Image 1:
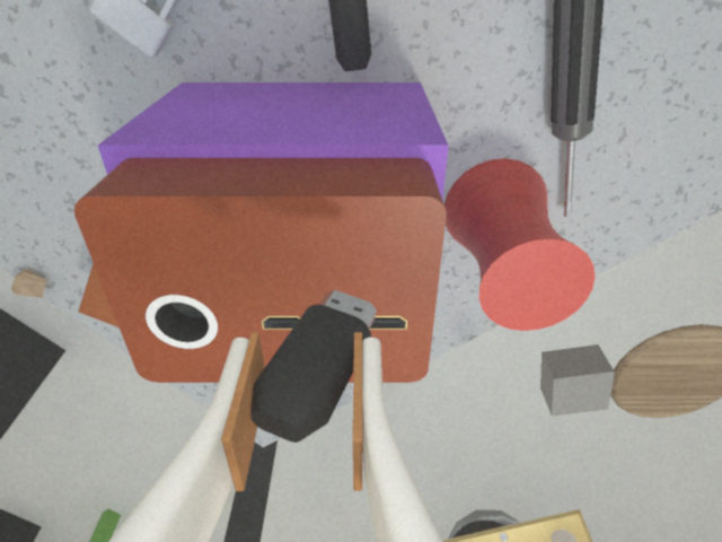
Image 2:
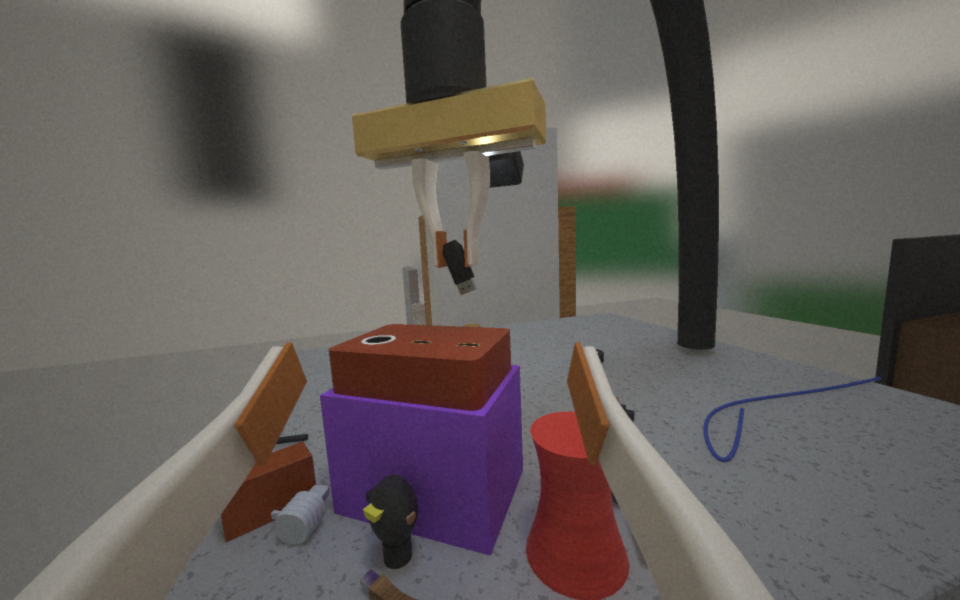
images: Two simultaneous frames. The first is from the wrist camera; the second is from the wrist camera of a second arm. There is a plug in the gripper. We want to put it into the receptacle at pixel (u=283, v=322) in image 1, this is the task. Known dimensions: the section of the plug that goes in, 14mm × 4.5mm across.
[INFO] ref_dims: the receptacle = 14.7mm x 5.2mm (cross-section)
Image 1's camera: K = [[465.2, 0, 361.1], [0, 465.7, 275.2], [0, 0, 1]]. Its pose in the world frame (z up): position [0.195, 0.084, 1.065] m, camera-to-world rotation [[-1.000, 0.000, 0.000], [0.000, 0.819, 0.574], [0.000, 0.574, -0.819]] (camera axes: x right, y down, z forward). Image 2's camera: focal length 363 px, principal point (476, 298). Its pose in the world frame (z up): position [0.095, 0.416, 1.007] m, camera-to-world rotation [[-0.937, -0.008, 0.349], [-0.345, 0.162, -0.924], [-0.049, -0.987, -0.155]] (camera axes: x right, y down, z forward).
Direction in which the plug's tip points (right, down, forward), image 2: [0.38, 0.93, 0.04]
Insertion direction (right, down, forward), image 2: [0.05, 0.99, 0.15]

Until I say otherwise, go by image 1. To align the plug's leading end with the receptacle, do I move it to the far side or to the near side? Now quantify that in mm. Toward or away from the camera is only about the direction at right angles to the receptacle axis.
Far side, 37.9 mm

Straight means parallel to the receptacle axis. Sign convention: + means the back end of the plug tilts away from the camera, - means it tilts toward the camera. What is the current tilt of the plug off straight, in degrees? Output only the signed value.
+4

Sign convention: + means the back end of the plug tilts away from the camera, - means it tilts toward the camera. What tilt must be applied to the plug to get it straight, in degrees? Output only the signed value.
-4
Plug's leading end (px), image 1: (351, 301)
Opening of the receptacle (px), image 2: (421, 342)

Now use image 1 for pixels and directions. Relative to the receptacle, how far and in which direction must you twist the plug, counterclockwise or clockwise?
Twist it 8° counterclockwise.

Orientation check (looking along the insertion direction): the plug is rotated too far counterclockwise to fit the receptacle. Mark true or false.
False
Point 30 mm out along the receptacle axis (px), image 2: (418, 300)

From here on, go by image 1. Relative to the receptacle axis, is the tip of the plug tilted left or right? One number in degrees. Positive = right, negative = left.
+20

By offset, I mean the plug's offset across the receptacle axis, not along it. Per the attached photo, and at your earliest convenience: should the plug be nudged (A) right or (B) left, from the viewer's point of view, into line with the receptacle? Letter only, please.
B

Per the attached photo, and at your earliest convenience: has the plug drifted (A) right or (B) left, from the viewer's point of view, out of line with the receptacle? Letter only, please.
A
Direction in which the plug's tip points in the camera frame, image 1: [0.34, -0.55, 0.76]
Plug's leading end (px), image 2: (469, 292)
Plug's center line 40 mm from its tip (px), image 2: (449, 243)
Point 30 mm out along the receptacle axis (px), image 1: (270, 387)
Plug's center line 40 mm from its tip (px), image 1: (278, 423)
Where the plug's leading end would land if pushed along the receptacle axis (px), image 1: (353, 240)
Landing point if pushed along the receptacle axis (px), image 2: (471, 331)
